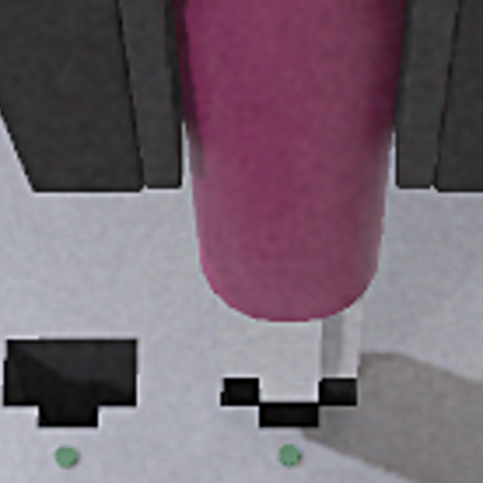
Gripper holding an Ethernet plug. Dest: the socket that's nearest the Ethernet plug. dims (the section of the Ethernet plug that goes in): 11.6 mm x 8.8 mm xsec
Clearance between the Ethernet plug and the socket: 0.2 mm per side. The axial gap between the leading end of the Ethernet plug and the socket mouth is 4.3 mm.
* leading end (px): (289, 344)
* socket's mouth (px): (288, 371)
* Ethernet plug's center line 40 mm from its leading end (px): (289, 34)
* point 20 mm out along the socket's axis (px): (286, 234)
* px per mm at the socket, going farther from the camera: 9.8
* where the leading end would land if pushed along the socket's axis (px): (289, 370)

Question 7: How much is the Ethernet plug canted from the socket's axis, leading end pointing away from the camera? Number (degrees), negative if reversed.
4

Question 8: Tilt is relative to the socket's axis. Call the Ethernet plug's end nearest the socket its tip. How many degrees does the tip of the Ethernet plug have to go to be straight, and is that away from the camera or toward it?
4°, toward the camera
